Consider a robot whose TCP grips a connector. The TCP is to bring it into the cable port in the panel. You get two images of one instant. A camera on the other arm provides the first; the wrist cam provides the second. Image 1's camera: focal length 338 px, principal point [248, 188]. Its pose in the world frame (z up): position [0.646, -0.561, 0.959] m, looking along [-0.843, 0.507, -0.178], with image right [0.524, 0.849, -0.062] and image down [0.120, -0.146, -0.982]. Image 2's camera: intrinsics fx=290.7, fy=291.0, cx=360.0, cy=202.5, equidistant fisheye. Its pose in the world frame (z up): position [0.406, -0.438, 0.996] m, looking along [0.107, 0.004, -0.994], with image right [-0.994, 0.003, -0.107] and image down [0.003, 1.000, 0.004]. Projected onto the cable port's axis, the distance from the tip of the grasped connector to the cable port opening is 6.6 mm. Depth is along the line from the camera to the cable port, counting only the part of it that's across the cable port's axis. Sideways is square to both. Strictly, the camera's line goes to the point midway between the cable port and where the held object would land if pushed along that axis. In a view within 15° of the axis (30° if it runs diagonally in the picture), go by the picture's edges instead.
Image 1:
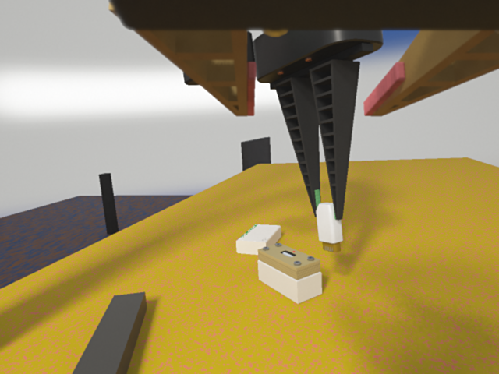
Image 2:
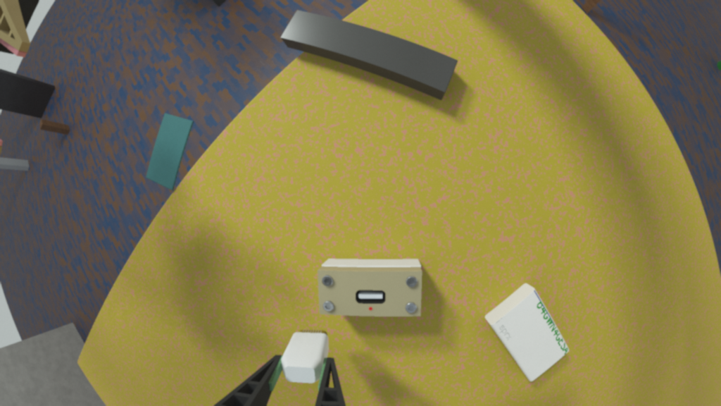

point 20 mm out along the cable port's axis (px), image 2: [367, 310]
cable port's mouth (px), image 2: [370, 297]
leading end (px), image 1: [331, 250]
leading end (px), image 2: [313, 335]
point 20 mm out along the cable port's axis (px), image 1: [287, 232]

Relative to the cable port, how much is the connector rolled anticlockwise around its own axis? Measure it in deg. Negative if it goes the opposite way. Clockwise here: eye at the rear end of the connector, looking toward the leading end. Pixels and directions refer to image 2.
0

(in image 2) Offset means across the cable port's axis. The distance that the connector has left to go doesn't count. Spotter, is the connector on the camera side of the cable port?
No

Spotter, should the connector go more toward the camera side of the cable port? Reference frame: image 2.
Yes
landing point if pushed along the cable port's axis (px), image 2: [316, 331]
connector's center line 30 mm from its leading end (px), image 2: [303, 363]
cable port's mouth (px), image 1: [288, 253]
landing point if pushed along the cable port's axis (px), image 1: [331, 257]
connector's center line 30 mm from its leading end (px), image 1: [328, 215]

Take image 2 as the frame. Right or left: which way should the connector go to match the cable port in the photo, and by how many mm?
Right, 20 mm

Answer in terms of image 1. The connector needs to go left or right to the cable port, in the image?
Left

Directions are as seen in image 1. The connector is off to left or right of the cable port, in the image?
Right
